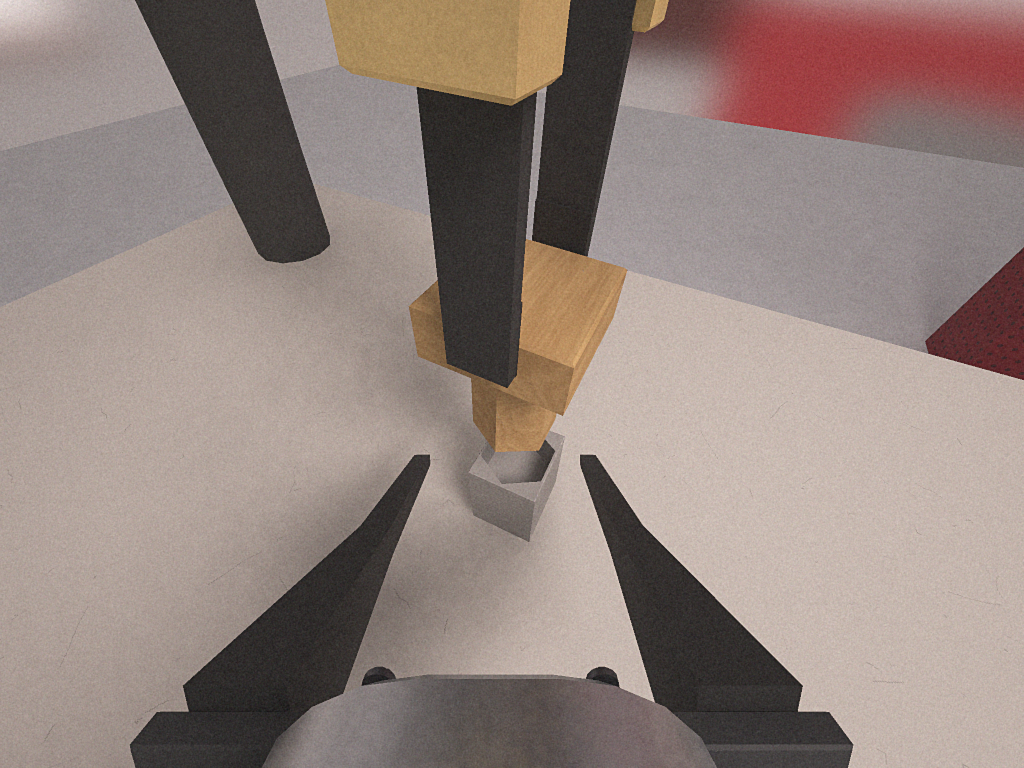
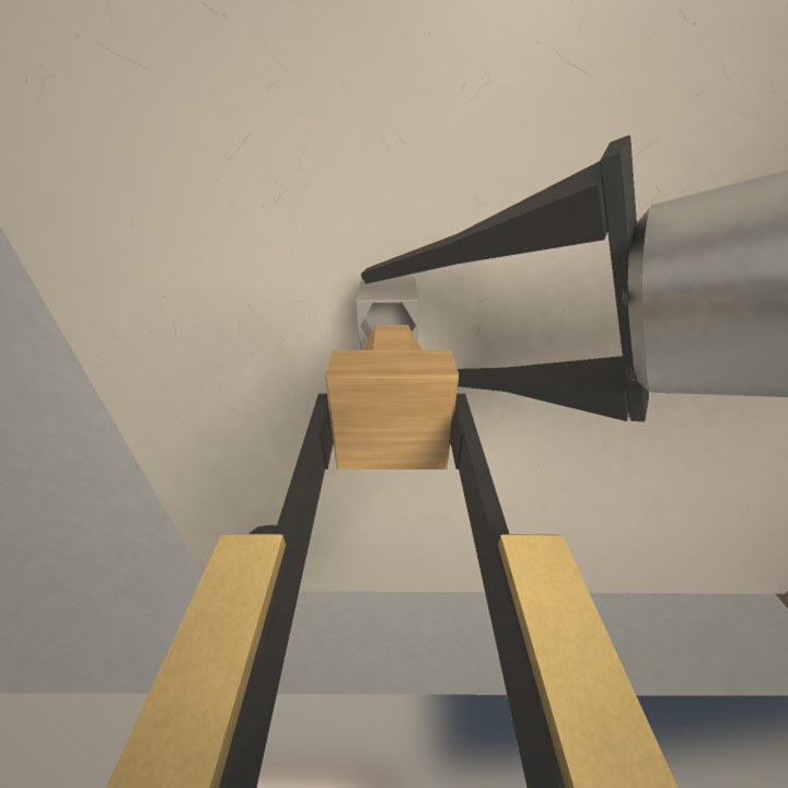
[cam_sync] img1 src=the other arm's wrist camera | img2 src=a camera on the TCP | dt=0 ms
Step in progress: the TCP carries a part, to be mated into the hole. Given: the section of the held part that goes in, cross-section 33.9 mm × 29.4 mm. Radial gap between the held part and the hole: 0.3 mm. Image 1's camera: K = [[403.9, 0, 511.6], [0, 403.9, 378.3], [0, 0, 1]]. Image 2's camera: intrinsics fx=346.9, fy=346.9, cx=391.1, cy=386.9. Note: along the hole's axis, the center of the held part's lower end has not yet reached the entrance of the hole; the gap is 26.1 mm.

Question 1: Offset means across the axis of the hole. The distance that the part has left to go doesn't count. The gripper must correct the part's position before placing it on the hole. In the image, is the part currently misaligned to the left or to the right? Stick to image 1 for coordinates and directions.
To the left

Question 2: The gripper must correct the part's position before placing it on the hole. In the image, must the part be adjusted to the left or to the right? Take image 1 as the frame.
To the right
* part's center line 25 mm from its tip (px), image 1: [517, 382]
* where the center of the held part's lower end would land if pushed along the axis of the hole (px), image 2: [391, 328]

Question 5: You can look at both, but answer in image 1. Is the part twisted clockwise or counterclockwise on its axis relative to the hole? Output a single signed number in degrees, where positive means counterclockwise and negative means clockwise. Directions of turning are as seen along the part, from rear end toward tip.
-1

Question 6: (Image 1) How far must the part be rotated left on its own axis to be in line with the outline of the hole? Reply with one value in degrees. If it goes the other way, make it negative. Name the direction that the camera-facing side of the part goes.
-1

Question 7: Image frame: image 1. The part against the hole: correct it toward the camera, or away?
away

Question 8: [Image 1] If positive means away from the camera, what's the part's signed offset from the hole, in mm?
-1.5 mm

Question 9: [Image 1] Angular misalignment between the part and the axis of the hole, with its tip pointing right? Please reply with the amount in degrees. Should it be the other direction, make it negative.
-1

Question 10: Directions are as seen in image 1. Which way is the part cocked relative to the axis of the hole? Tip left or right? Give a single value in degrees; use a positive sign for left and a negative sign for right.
1
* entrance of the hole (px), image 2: [388, 326]
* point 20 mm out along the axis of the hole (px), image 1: [519, 428]
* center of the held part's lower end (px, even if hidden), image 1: [514, 422]
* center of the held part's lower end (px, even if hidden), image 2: [391, 348]
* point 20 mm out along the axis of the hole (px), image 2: [387, 341]
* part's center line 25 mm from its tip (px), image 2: [391, 371]
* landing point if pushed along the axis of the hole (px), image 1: [512, 455]
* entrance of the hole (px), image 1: [518, 453]
